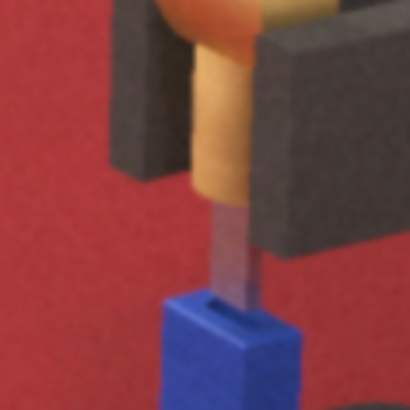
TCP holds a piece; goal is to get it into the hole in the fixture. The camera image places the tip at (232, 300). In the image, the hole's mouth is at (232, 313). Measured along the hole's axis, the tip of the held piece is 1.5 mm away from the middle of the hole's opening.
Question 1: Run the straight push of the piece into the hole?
Yes. It's lined up and straight, so push it straight in.
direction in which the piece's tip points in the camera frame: [-0.03, 0.91, 0.40]
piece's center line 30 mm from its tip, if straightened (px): (241, 24)
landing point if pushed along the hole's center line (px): (232, 313)
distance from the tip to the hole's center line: 0.0 mm
